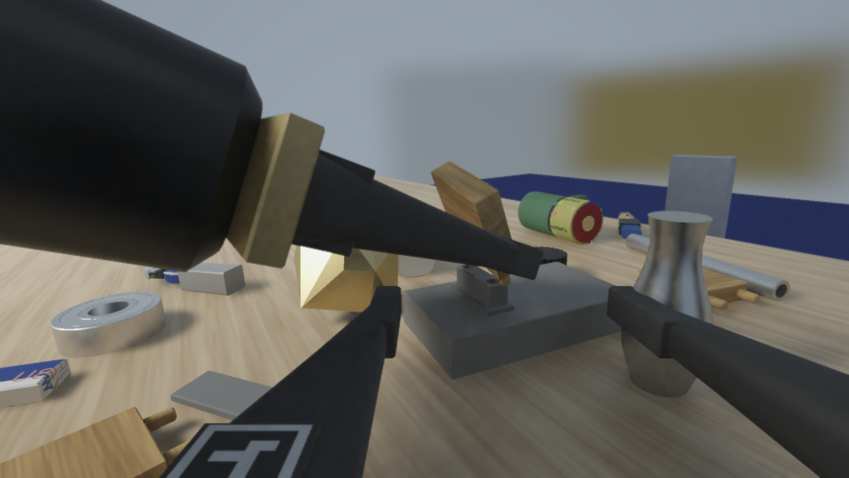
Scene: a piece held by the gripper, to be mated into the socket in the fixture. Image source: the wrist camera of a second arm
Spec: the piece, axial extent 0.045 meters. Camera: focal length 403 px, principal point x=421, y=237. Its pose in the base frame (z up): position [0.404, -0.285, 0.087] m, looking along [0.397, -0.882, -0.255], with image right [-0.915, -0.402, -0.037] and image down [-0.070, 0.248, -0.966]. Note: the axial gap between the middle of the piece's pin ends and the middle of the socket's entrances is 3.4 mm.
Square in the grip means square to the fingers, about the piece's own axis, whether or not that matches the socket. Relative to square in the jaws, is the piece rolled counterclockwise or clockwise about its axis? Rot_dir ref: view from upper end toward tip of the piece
clockwise
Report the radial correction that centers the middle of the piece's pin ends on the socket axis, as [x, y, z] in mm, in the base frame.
[5.2, -2.5, 0.0]
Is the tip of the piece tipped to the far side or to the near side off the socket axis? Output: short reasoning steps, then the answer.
If it were straight, the piece would be seen about 71° from end-on
It's seen about 46° from end-on
Its upper end leans 71 - 46 = 25° to the near side, so its tip points to the far side
Answer: far side
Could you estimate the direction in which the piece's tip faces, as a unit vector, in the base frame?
[-0.12, -0.47, -0.87]
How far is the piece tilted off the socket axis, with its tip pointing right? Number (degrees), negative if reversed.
14
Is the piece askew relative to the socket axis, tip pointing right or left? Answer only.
right
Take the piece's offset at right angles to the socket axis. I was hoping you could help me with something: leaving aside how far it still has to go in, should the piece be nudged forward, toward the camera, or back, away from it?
back
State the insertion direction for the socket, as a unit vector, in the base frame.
[0.00, 0.00, -1.00]
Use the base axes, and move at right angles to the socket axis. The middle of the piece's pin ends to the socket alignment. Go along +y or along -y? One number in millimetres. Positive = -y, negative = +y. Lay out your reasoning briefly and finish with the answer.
Move right ≈ -4.4 mm, along [-0.97, -0.26, 0.00]
Move to the far side ≈ 3.8 mm, along [0.26, -0.97, 0.00]
y: -4.4 × -0.26 + 3.8 × -0.97 = -2.5 mm
Answer: 2.5
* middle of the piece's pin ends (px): x=491, y=269
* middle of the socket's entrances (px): x=480, y=273
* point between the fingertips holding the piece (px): x=489, y=249
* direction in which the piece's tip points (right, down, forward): [0.33, 0.73, 0.59]
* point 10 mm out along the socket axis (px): x=480, y=251
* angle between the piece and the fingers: 40°
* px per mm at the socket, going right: 2.4
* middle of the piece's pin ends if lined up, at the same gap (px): x=480, y=266
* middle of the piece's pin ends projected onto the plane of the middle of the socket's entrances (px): x=491, y=276
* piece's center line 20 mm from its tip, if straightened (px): x=491, y=221
